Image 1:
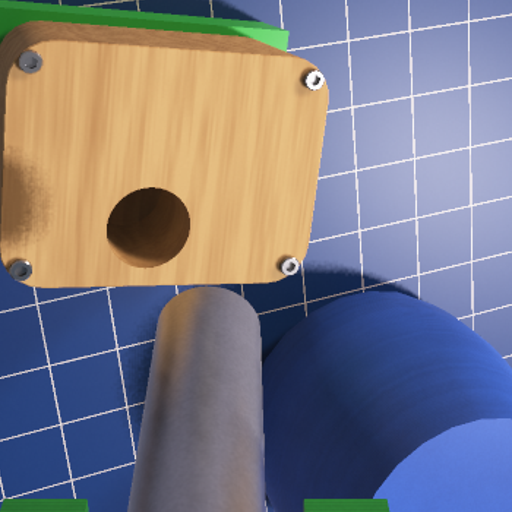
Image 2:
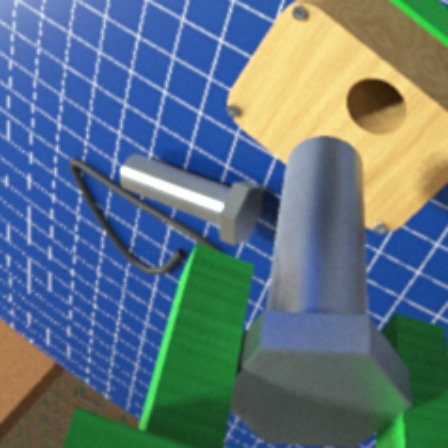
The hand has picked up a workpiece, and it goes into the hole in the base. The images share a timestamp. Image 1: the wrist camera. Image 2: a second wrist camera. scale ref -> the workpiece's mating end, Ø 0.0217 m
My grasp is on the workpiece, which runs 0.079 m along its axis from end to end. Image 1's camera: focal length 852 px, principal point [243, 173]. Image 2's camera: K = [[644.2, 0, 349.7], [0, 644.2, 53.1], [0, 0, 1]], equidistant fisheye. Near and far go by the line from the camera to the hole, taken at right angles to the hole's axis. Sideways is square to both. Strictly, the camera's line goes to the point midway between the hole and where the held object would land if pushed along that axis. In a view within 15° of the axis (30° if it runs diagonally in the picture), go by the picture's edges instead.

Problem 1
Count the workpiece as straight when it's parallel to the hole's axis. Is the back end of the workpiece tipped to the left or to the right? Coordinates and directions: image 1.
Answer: left

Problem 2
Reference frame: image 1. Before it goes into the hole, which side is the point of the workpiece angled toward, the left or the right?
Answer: It's angled toward the right.

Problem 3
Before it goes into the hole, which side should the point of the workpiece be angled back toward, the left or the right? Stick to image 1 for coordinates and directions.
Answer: It should be angled back toward the left.

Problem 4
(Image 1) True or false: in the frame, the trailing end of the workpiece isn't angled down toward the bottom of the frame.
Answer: False

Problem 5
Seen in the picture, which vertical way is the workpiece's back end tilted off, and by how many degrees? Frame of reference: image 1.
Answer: Down, 8°

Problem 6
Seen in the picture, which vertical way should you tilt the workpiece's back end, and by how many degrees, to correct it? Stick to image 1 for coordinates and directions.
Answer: Up, 8°

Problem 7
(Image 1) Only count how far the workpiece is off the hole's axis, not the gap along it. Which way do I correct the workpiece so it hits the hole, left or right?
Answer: left

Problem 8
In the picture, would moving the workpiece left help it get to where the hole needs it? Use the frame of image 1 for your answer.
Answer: Yes

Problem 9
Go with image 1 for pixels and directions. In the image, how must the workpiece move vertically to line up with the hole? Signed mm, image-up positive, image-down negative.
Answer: +5.4 mm
